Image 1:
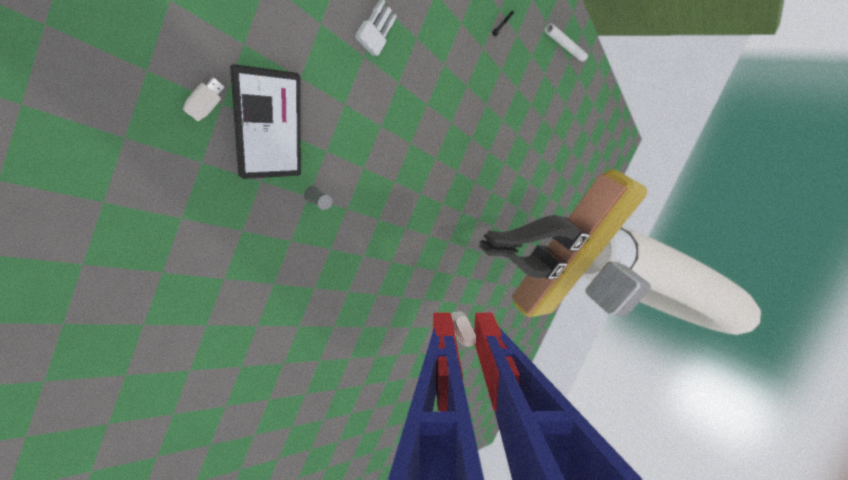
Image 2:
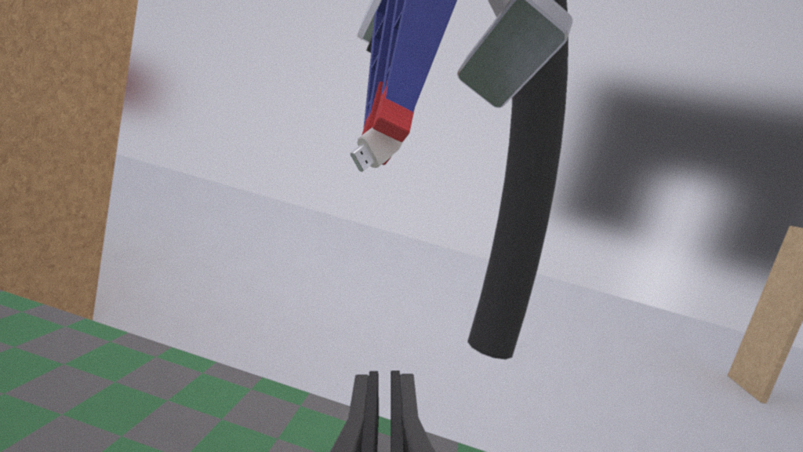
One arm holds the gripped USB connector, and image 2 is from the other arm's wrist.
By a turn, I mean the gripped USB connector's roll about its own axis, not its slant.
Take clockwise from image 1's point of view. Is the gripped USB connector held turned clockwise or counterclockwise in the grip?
counterclockwise

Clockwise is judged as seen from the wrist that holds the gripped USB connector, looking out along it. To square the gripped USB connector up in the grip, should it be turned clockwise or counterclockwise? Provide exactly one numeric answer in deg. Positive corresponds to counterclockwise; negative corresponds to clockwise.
-26
